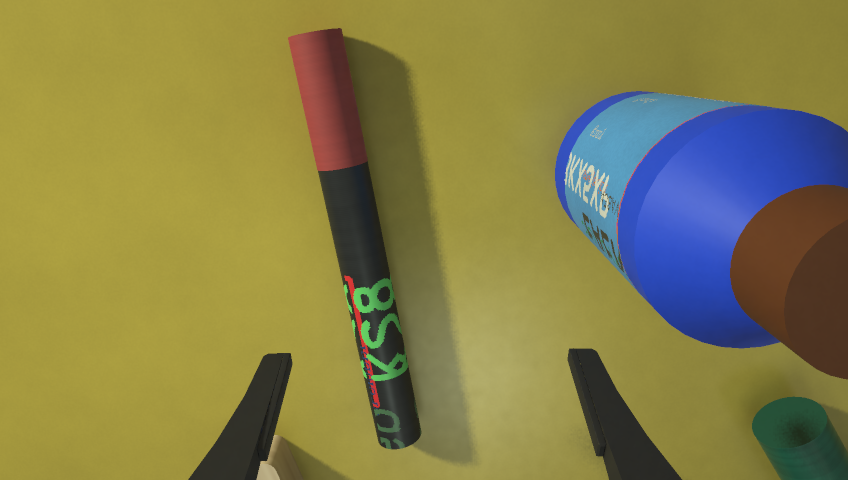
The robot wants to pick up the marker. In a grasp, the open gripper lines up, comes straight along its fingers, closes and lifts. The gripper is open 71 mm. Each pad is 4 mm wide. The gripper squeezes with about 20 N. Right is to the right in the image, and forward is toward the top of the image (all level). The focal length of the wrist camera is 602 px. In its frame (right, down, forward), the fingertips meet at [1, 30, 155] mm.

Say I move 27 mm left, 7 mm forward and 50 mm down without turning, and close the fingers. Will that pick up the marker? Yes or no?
Yes

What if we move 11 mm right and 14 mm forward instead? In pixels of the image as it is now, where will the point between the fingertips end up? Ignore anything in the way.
[474, 305]
